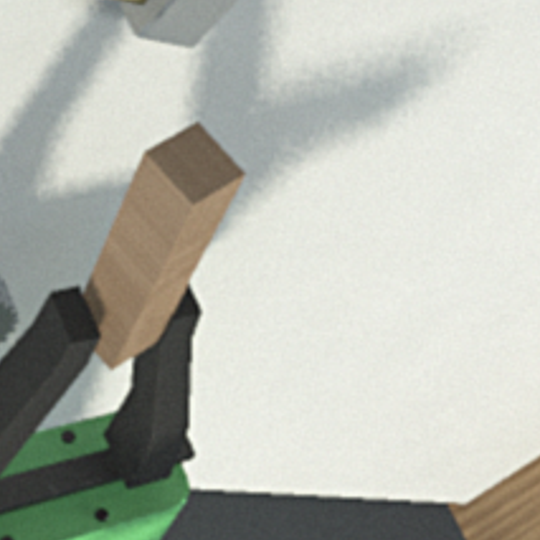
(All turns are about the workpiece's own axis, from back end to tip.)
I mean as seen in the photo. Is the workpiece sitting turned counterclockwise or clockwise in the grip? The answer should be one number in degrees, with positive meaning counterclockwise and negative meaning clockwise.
19
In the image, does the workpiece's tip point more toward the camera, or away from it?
toward
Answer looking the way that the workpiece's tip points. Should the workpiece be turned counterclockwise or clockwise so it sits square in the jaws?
counterclockwise
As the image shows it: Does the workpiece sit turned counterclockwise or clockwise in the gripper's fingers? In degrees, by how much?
19° counterclockwise
